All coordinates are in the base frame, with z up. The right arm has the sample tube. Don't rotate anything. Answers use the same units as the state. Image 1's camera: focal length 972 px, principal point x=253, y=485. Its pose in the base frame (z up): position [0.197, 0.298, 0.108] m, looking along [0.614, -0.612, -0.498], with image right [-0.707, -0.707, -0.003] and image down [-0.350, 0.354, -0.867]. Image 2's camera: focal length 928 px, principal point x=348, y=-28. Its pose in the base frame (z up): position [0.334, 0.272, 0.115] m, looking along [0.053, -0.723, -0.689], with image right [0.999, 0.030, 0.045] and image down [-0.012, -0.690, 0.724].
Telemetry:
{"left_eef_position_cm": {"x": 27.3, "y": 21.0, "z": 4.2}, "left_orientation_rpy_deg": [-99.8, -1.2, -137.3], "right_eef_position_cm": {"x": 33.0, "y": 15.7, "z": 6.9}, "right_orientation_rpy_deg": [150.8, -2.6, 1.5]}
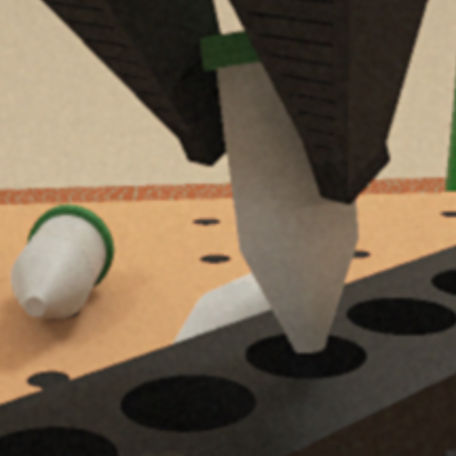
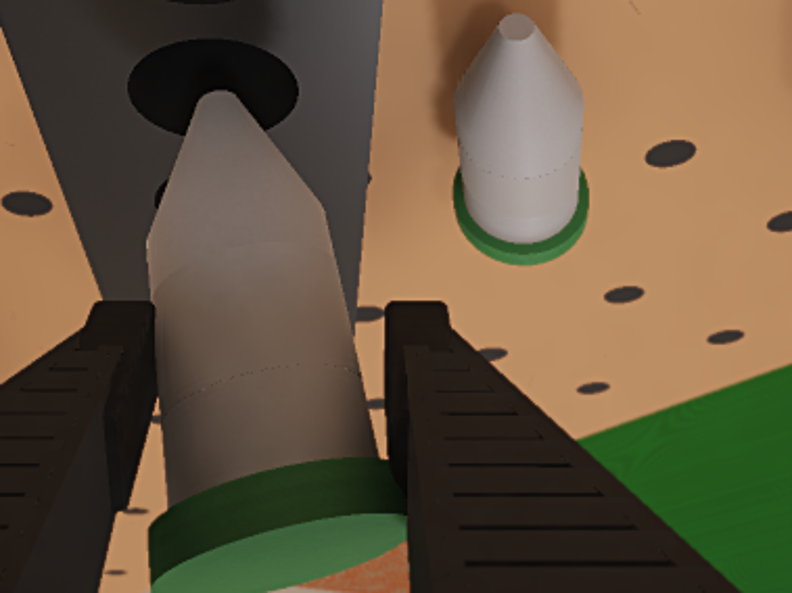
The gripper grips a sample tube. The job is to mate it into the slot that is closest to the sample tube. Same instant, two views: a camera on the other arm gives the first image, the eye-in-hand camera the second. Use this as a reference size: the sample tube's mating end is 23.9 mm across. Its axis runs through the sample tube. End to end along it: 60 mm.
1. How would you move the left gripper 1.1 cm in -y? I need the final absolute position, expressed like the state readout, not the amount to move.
{"x": 27.3, "y": 19.9, "z": 4.2}
